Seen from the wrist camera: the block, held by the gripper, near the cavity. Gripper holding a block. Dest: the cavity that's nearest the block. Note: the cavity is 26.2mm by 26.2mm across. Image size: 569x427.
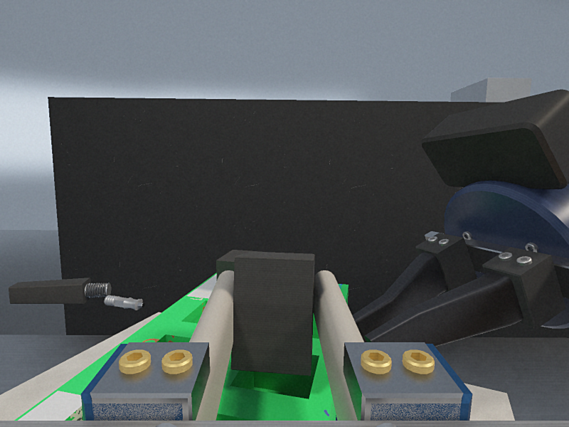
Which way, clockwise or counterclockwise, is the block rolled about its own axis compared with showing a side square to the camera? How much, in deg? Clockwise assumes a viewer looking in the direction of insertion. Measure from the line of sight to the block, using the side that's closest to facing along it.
Clockwise, 7°

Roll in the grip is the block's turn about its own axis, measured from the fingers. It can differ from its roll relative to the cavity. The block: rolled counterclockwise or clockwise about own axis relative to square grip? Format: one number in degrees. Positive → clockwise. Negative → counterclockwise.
7

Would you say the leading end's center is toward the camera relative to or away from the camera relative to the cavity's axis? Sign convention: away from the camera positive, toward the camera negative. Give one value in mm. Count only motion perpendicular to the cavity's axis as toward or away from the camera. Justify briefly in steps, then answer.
Leading end at [275, 359], cavity at [277, 369]
Gap along the axis ≈ 5.2 mm
Pushed straight in, it lands at [275, 372]
Its miss has a component of 3.3 px toward the camera
Scale that way ≈ 1.64 px/mm
Offset = 3.3 / 1.64 = 2.0 mm
Answer: -2.0

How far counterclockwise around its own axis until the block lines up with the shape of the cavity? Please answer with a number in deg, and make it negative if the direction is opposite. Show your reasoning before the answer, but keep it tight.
Across its leading end, its midline runs from [239, 356] to [311, 361]
Matched to the cavity, that would run from [240, 354] to [311, 363]
So it's rolled about 7° counterclockwise
Answer: -7

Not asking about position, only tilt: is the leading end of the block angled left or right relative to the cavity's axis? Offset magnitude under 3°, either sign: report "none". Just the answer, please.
none

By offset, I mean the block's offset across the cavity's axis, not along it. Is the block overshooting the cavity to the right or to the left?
left

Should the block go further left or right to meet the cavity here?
right

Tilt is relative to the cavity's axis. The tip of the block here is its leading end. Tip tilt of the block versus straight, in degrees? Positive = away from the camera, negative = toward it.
-11°

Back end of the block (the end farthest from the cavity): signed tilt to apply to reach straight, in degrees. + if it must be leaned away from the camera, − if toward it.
-11°
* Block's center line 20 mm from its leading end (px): [276, 300]
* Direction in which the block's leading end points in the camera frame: [-0.03, 1.00, -0.04]
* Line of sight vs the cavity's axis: 58°
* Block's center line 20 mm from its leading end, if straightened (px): [275, 304]
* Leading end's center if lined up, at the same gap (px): [278, 355]
